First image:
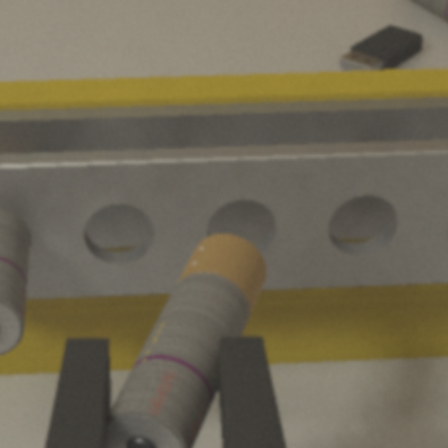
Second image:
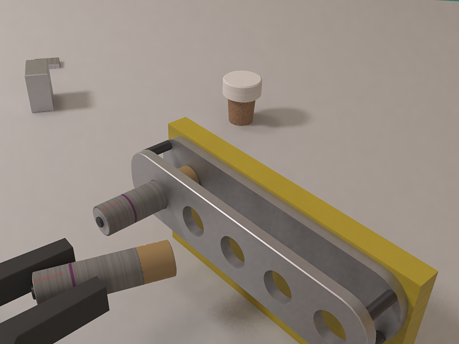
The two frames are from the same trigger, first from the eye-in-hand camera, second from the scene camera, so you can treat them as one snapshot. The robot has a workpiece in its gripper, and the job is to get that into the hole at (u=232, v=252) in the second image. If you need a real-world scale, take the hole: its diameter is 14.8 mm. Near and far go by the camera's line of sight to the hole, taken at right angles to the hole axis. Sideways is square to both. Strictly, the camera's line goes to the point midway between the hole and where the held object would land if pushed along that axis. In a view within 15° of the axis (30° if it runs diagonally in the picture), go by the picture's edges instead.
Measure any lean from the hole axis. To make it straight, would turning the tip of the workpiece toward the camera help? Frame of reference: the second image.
No
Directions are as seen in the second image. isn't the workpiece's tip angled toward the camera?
yes
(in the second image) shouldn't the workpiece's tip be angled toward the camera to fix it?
no
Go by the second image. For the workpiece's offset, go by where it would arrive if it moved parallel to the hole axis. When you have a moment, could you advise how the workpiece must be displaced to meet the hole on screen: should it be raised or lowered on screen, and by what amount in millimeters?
Lowered, 10 mm
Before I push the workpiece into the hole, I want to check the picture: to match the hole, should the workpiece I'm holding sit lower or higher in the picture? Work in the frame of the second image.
lower
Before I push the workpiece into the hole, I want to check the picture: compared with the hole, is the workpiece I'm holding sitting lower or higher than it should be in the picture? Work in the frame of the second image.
higher
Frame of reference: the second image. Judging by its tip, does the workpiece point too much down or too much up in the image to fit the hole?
down
